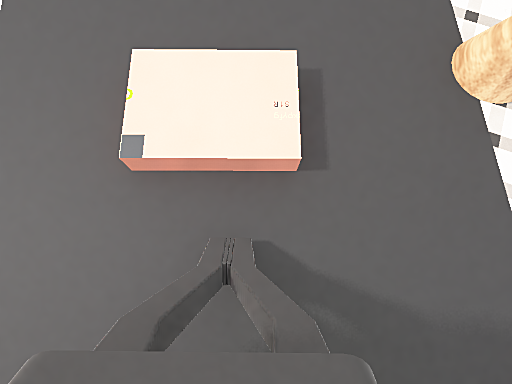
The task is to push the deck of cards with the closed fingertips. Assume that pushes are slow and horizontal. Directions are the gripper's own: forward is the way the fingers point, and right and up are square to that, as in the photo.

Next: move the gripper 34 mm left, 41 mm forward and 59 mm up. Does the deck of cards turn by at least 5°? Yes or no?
Yes
